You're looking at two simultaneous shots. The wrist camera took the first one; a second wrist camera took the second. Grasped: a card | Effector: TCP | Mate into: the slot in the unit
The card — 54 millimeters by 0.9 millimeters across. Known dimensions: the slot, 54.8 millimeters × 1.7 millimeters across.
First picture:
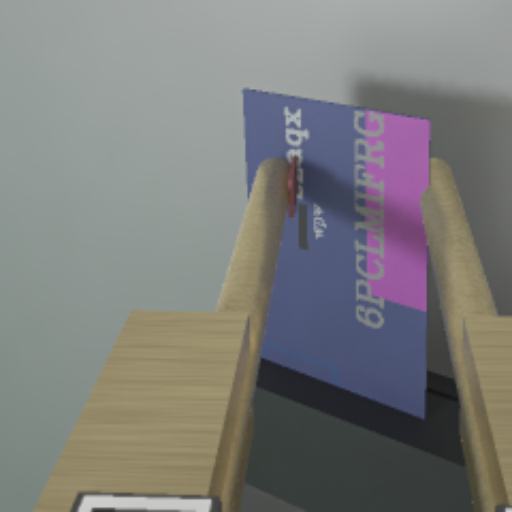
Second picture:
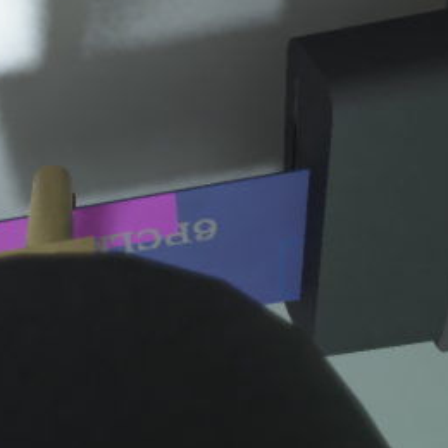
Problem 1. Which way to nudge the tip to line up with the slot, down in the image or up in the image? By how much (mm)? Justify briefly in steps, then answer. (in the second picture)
Tip at [304, 239], slot at [293, 161]
Gap along the axis ≈ 0.1 mm
Pushed straight in, it lands at [304, 239]
Its miss has a component of 78.9 px down in the image
Scale that way ≈ 3.86 px/mm
Offset = 78.9 / 3.86 = 20.4 mm
Answer: up, 20.4 mm
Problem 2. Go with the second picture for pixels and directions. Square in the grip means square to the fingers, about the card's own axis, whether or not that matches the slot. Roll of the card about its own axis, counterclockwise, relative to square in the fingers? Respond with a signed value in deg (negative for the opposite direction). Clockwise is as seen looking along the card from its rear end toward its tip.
-25
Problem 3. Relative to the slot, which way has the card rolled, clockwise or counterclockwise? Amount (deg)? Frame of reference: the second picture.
clockwise, 1°
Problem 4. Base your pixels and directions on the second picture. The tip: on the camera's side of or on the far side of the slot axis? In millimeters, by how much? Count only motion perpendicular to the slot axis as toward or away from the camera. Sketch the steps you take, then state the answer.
The second picture: tip at [304, 239], slot at [293, 161]
The first picture: tip at [335, 384], slot at [412, 384]
Let g be the gap along the axis, d the offset away from the second picture's camera, and s the offset downward in the second picture
s ≈ 20.4 mm
In the second picture it looks 2.1 mm out along the axis: 0.96 g + 0.27 d - 0.02 s = 2.1
In the first picture it looks -22.0 mm across the axis (right is positive): -0.51 d - 0.86 s = -22.0
Solving: g = 0.2 mm, d = 8.7 mm
Answer: far side, 8.7 mm
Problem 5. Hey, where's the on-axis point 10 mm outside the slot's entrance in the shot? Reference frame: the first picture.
[412, 354]
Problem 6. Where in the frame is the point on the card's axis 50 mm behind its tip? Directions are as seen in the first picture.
[332, 227]
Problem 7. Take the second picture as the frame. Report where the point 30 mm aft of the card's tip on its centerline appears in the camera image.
[193, 257]
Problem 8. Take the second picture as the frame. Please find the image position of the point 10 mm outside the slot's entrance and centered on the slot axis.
[255, 167]
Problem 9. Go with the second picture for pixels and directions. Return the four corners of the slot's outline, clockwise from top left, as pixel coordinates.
[296, 78], [298, 82], [292, 230], [289, 226]
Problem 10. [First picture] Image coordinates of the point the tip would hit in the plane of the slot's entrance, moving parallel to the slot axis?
[335, 384]
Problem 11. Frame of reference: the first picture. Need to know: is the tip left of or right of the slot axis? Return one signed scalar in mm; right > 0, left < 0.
-22.2
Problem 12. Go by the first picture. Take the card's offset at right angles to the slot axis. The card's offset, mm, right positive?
-22.2 mm
